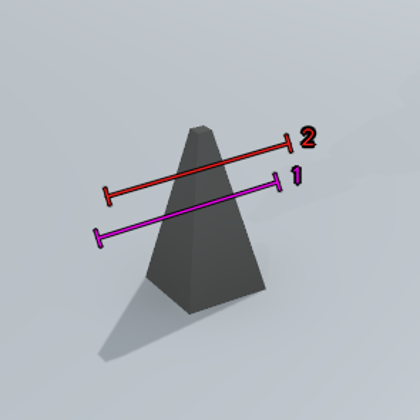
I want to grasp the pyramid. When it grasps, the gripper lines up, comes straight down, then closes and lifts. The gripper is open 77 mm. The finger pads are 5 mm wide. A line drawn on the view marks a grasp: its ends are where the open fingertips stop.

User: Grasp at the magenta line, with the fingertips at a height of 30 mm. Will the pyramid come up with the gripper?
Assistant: Yes
